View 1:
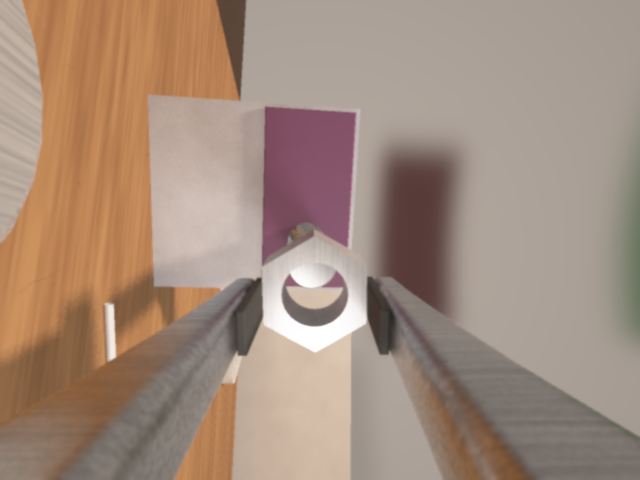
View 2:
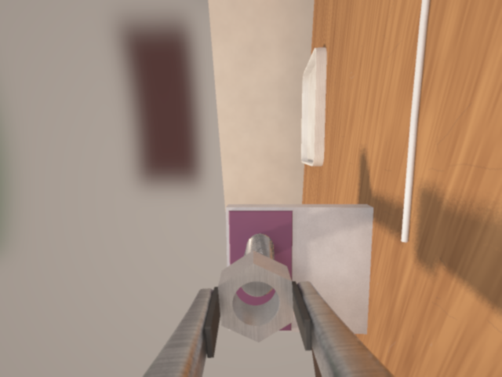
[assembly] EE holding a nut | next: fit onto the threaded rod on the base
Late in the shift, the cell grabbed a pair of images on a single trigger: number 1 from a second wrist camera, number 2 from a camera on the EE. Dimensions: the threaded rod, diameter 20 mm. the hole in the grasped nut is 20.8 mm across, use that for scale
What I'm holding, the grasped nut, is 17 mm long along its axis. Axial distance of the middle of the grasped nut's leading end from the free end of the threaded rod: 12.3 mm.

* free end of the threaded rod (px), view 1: (312, 264)
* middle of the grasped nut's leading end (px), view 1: (314, 280)
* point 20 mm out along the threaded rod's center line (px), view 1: (316, 278)
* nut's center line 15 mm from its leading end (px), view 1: (314, 293)
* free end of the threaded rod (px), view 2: (257, 280)
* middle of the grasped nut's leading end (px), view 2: (255, 285)
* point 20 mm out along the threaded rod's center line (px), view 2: (255, 299)
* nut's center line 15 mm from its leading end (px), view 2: (256, 301)
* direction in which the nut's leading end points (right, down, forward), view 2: [-0.01, -0.14, 0.99]
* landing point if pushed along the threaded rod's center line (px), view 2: (256, 275)
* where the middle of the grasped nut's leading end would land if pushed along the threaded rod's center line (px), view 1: (312, 272)

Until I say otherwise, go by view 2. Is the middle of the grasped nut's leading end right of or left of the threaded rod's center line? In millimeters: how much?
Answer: left, 0.5 mm

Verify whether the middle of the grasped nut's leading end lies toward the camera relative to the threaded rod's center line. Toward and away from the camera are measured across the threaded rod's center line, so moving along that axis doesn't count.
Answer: yes

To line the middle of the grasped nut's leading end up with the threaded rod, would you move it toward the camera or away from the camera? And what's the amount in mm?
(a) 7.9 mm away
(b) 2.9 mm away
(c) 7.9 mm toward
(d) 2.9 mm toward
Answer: b

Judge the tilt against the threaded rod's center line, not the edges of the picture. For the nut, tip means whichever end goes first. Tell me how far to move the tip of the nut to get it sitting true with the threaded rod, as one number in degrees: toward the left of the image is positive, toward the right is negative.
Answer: -4°

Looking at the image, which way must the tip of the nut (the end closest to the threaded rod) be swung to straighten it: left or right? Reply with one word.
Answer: right

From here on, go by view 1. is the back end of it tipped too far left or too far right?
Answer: left

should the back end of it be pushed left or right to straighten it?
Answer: right
